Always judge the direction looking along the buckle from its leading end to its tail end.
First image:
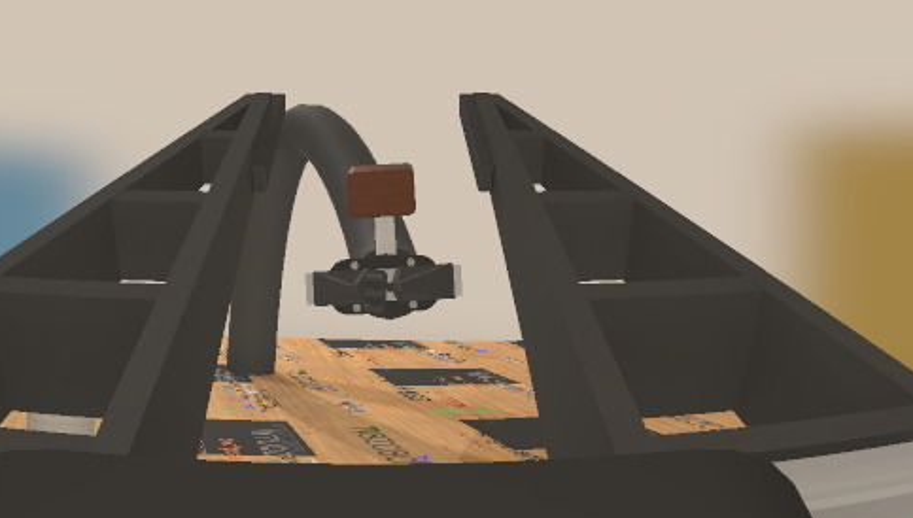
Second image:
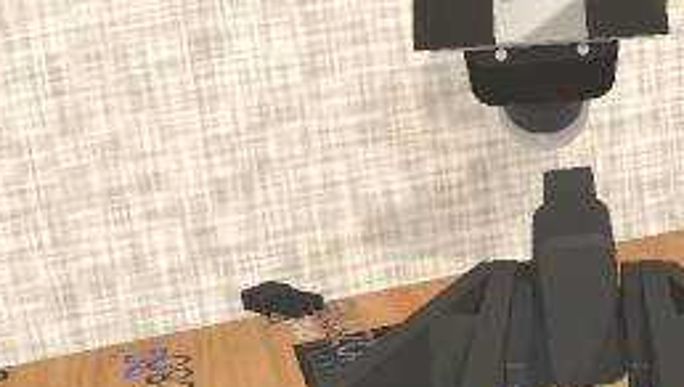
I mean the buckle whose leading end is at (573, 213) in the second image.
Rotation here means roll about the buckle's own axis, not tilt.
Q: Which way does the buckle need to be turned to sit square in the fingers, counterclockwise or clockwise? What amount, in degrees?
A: 6° counterclockwise
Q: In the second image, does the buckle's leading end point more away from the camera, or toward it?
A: away
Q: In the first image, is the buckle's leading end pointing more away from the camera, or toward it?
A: toward
